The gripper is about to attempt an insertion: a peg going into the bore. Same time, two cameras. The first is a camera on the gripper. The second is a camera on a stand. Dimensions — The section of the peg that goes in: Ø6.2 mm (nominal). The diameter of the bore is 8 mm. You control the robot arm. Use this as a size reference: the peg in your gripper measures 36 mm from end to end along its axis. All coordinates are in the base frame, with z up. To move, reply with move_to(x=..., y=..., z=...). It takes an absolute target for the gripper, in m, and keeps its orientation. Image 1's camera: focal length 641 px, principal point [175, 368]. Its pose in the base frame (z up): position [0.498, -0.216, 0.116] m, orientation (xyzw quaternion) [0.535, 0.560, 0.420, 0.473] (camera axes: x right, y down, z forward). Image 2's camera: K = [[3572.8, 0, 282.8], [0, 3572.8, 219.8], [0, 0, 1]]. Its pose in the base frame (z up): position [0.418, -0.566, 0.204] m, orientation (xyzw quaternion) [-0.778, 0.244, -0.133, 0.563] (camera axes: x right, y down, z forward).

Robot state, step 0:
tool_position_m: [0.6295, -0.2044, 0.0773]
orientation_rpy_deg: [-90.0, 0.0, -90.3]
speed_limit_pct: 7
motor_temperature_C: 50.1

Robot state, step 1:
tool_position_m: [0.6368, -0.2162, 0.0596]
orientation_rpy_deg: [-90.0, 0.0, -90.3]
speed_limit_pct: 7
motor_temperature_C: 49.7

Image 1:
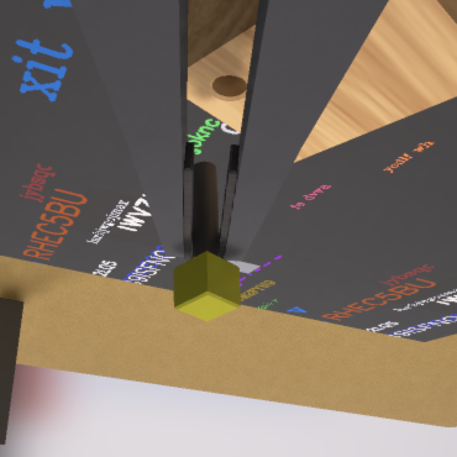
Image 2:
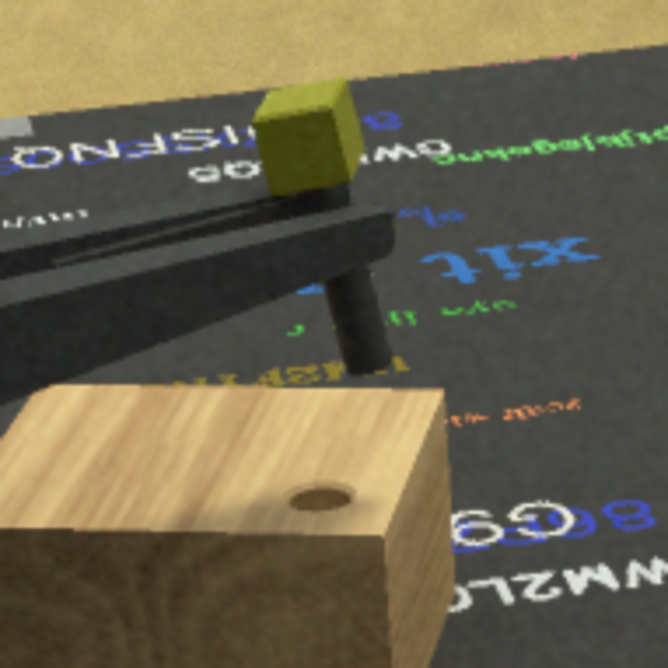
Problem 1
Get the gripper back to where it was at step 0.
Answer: move_to(x=0.6295, y=-0.2044, z=0.0773)
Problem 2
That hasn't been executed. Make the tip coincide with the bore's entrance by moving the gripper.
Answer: move_to(x=0.6311, y=-0.2117, z=0.0420)
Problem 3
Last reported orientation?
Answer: [-90.0, 0.0, -90.3]
